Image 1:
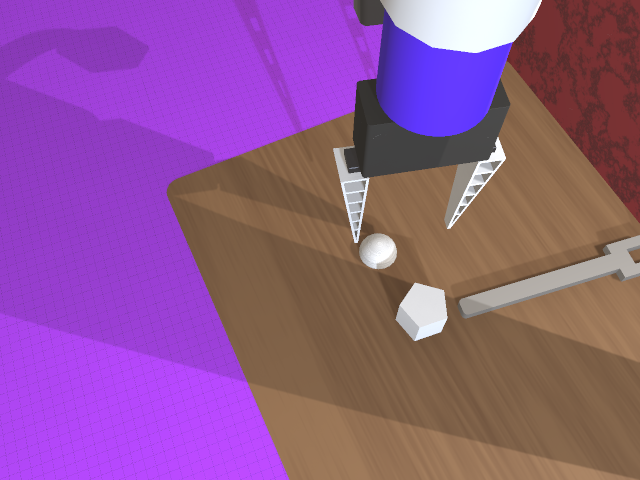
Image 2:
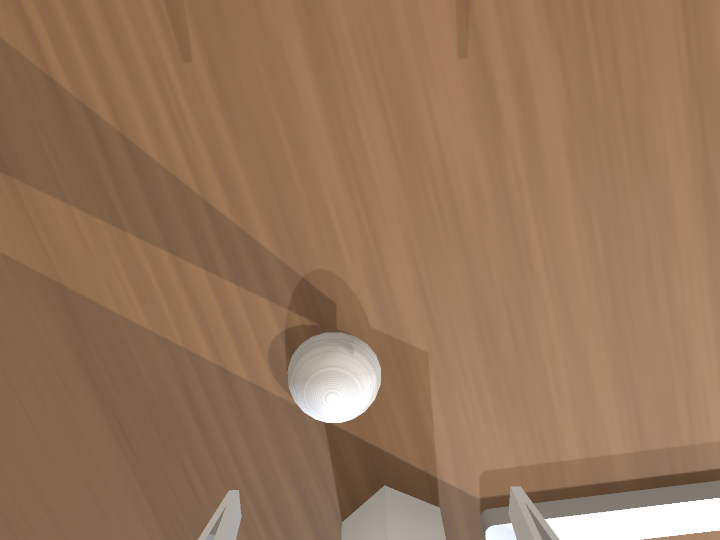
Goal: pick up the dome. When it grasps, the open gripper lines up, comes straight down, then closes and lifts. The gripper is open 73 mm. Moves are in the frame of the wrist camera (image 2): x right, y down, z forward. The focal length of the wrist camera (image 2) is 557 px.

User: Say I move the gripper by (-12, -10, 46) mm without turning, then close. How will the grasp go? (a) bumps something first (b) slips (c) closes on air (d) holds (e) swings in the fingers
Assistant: b

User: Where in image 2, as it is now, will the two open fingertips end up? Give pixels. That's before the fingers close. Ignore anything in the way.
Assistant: (234, 422) and (441, 419)

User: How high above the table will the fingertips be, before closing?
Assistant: 7 mm

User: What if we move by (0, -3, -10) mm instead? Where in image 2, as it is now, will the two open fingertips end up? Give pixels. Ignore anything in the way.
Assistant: (231, 509) and (520, 505)
